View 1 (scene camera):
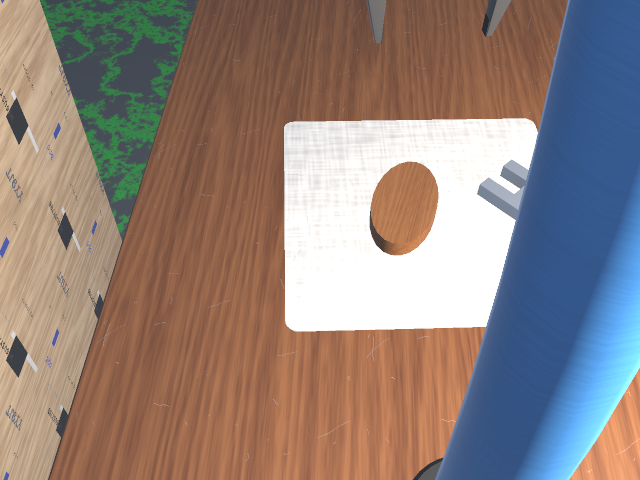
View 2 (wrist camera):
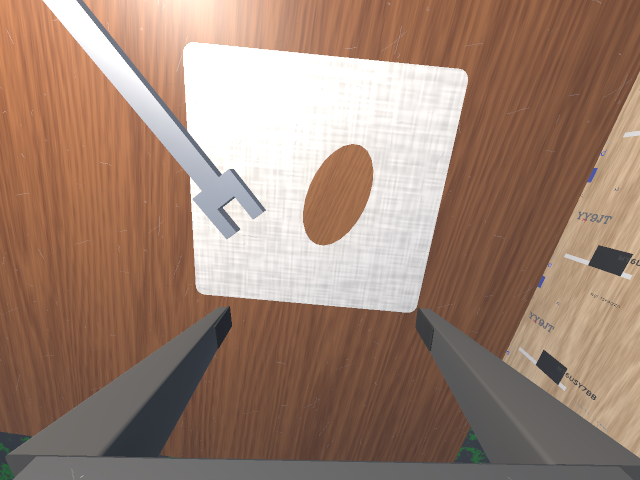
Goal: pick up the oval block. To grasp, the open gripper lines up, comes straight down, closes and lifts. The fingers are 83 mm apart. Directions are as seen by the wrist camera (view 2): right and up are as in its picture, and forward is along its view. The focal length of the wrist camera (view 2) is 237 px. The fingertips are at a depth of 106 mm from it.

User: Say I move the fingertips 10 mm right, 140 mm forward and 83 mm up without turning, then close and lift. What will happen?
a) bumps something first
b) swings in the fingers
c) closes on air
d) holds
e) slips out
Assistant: d

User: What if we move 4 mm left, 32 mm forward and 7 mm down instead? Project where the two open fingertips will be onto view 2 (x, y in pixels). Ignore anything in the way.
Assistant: [244, 309] and [386, 311]

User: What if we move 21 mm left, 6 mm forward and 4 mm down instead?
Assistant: [192, 319] and [366, 320]

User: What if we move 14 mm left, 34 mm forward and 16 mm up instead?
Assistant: [228, 270] and [369, 271]

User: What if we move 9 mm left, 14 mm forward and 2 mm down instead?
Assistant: [223, 310] and [386, 312]

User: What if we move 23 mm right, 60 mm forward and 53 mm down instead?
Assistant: [295, 363] and [414, 365]

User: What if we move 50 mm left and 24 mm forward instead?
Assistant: [156, 302] and [307, 303]

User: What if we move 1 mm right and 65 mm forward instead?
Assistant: [266, 287] and [381, 288]
